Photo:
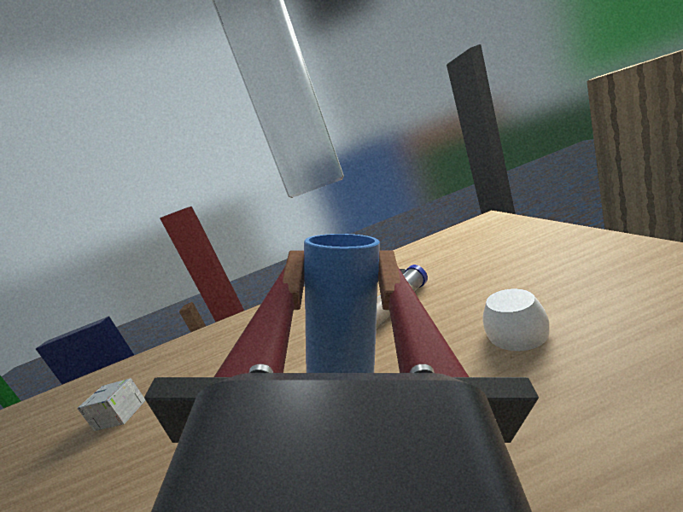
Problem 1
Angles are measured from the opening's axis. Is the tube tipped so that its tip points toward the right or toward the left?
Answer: Its tip points toward the right.
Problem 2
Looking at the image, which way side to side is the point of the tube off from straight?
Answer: Right
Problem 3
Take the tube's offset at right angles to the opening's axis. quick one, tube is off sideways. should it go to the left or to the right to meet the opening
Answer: to the right
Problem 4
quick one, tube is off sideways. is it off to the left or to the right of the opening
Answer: to the left
